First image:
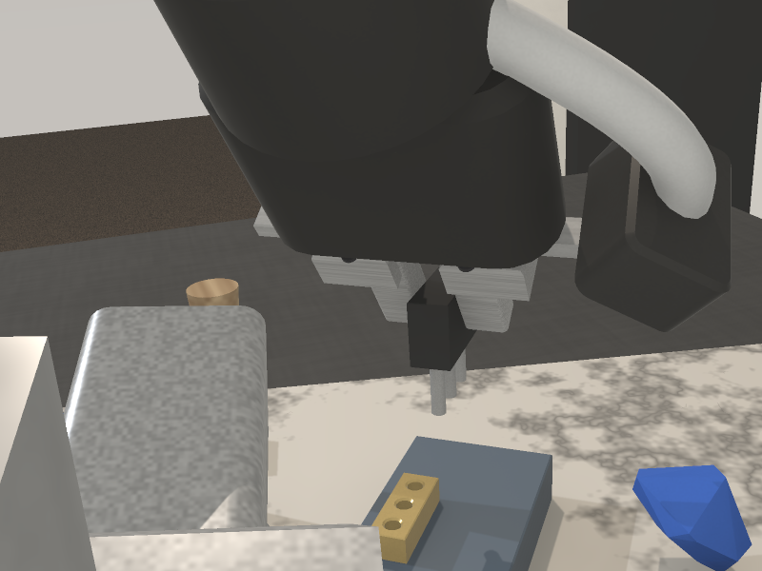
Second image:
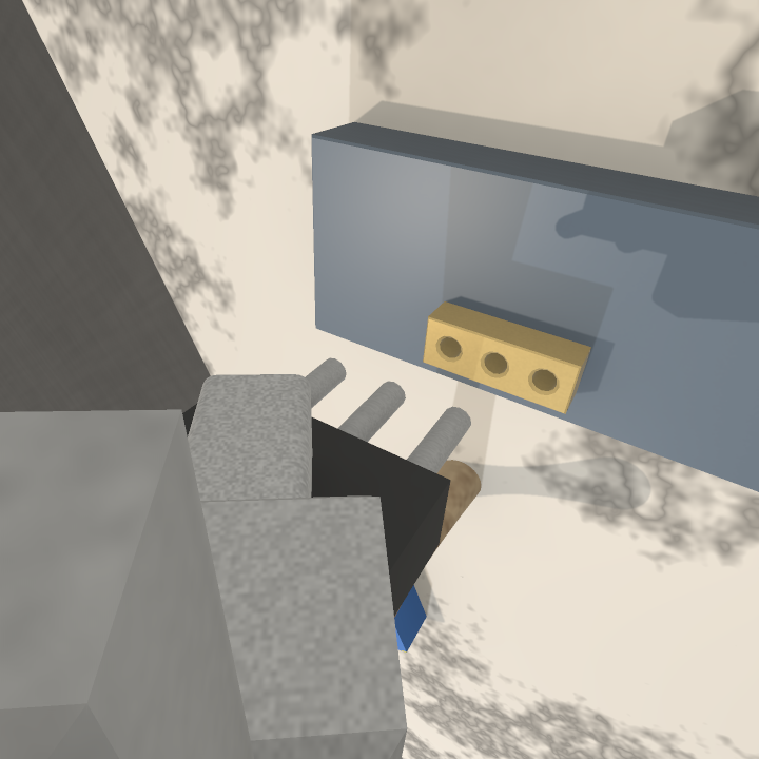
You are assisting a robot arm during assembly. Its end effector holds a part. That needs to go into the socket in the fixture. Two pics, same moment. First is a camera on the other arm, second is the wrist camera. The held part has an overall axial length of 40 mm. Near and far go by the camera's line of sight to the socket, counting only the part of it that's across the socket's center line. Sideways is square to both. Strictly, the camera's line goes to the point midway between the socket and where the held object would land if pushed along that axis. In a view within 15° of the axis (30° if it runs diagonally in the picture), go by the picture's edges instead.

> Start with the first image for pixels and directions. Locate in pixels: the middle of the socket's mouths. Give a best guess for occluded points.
[404, 503]
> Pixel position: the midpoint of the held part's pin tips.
[449, 395]
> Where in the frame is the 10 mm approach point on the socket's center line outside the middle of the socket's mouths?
[402, 479]
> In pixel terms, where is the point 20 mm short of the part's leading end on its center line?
[447, 340]
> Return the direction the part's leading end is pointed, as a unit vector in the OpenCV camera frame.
[0.06, 0.93, 0.35]
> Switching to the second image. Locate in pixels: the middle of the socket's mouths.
[494, 364]
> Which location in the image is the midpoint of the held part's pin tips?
[393, 393]
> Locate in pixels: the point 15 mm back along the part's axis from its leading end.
[344, 444]
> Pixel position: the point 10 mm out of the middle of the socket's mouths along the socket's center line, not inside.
[478, 385]
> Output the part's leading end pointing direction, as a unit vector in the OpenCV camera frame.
[0.51, -0.50, 0.70]
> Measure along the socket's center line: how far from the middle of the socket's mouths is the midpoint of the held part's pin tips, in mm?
42.1 mm
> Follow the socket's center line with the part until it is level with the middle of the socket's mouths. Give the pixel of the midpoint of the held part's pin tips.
[484, 298]
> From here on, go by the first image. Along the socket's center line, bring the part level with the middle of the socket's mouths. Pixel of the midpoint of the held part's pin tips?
[453, 502]
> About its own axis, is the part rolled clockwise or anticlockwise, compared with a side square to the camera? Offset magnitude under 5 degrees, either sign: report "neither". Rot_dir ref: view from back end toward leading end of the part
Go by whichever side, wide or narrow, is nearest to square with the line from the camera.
Clockwise
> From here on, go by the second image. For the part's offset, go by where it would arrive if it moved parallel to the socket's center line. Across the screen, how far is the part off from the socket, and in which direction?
11.7 mm to the left
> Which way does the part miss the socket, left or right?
left
